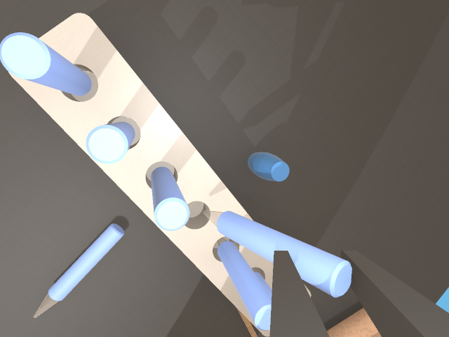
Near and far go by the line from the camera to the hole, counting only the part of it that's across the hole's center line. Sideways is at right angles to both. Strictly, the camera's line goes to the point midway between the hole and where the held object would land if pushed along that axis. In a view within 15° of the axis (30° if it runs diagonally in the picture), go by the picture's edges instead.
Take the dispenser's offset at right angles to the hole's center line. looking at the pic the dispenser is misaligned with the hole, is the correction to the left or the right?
to the left
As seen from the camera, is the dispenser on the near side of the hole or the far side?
near
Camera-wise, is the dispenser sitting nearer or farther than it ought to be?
nearer
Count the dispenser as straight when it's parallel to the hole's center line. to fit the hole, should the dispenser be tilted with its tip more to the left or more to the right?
right
